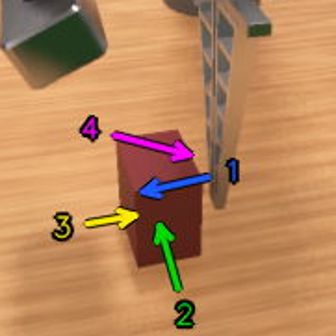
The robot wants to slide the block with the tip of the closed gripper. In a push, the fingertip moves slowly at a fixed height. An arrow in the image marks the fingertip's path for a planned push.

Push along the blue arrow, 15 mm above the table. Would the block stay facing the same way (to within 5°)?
No
